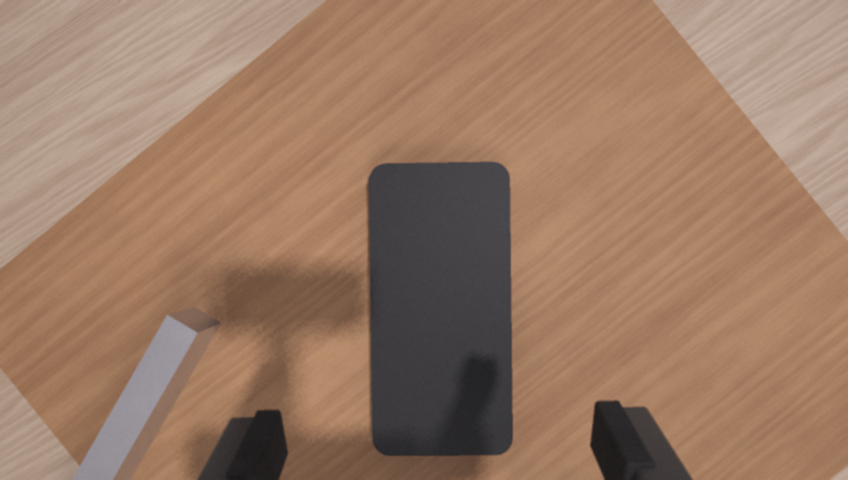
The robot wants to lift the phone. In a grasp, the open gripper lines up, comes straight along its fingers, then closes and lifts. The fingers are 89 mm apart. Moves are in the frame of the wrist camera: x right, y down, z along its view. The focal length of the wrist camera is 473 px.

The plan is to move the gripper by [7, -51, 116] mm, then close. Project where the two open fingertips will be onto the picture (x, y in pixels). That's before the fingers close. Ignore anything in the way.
[361, 249] and [527, 243]

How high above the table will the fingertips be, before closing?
9 mm

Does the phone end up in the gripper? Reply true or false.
true
